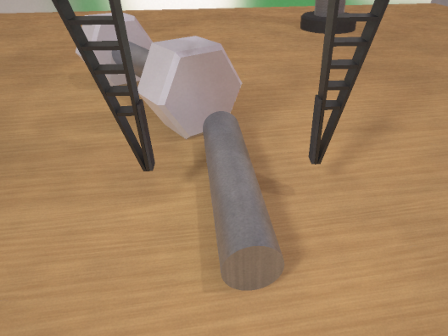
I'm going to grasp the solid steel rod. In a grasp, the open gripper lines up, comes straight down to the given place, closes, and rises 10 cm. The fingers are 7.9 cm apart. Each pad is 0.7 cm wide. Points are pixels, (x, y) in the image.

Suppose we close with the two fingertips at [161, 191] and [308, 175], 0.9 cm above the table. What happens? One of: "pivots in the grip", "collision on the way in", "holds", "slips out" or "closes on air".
holds
